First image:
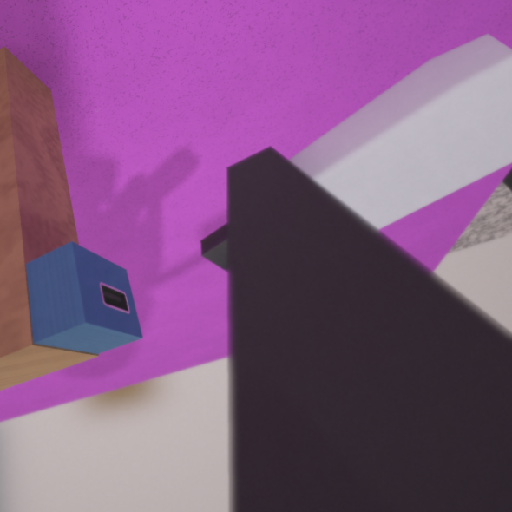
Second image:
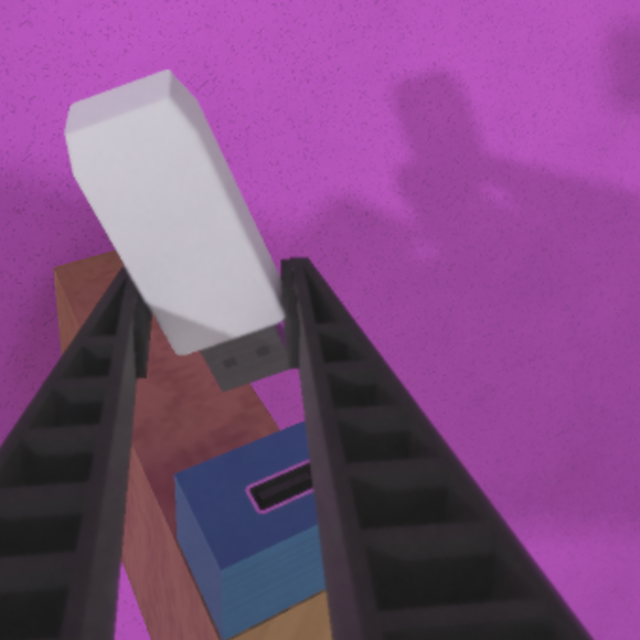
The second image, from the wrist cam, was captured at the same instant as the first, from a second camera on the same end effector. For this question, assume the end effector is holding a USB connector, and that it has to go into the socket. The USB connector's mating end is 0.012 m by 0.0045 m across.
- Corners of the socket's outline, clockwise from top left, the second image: (247, 489), (311, 461), (325, 482), (260, 511)
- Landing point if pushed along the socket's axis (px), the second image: (259, 520)
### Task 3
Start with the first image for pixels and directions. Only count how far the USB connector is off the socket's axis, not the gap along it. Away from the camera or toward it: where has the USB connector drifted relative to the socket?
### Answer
Toward it
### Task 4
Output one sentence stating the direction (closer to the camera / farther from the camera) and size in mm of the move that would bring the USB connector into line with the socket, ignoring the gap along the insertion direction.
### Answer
Move it 8 mm farther from the camera.
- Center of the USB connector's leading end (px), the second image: (257, 369)
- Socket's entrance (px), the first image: (115, 298)
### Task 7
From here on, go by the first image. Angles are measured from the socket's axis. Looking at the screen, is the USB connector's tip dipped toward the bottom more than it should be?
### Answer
Yes
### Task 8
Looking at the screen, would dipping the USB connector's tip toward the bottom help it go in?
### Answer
No
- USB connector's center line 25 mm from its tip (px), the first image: (328, 196)
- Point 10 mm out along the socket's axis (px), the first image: (148, 284)
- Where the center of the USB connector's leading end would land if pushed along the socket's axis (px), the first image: (103, 308)
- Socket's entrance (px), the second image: (287, 485)
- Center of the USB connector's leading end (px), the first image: (220, 261)
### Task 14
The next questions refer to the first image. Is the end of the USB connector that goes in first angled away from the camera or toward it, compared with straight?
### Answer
away
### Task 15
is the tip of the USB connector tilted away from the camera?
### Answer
yes
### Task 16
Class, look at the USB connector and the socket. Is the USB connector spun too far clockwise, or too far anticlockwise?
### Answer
clockwise
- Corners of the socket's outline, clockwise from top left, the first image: (100, 284), (124, 294), (128, 311), (104, 303)
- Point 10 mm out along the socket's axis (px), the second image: (286, 439)
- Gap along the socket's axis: 30 mm
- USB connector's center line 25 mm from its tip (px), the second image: (198, 255)
